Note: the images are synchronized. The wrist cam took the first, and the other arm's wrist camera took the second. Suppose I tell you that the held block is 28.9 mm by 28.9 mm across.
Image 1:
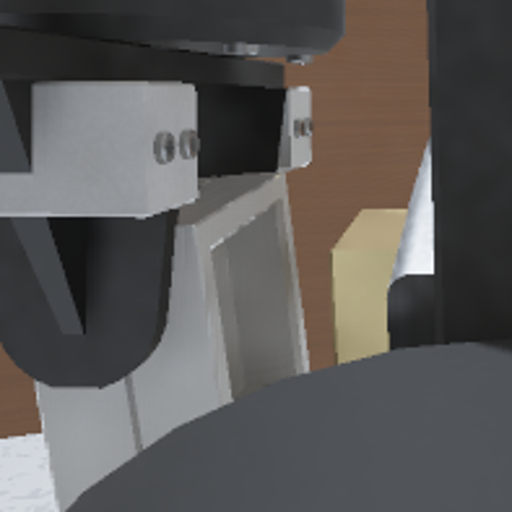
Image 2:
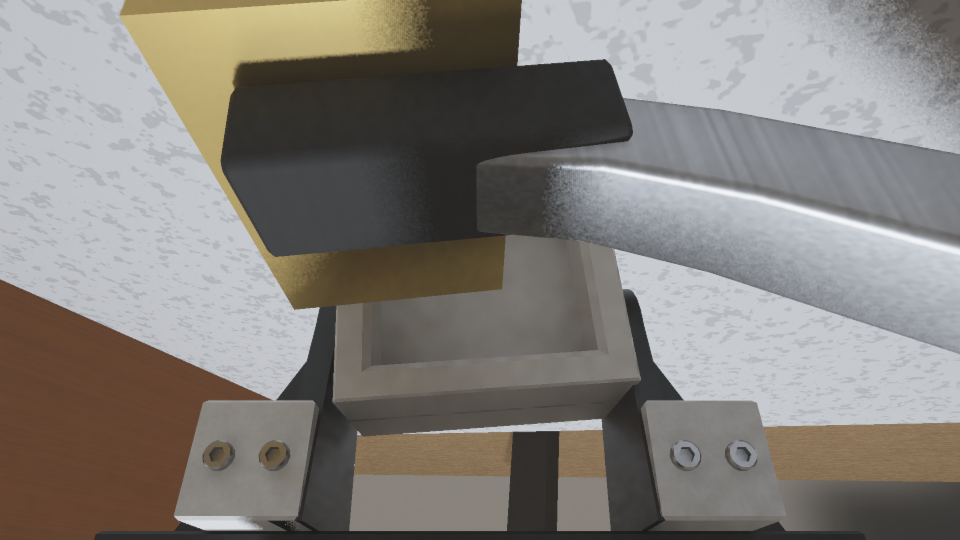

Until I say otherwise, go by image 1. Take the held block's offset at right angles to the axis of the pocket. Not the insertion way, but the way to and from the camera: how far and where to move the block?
12.0 mm closer to the camera

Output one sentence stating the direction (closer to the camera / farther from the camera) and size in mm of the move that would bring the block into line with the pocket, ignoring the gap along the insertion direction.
Move it 12.0 mm closer to the camera.

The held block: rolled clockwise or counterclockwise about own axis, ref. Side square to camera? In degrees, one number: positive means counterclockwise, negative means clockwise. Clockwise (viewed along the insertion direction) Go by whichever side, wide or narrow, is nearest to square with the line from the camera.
20

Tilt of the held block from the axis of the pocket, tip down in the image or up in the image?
Up

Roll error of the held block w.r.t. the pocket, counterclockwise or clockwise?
Counterclockwise

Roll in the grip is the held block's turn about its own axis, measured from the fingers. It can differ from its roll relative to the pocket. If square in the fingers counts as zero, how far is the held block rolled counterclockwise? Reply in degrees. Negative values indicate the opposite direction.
0
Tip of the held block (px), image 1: [347, 300]
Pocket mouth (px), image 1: [265, 326]
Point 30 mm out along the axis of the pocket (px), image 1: [432, 313]
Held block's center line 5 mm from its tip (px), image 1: [373, 300]
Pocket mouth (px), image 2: [477, 254]
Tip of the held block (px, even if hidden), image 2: [395, 219]
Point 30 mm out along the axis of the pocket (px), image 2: [477, 141]
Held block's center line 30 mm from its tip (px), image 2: [362, 57]
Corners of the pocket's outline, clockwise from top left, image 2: [371, 173], [567, 162], [599, 347], [369, 363]
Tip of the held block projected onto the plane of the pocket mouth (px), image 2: [404, 256]
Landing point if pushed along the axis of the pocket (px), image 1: [284, 305]
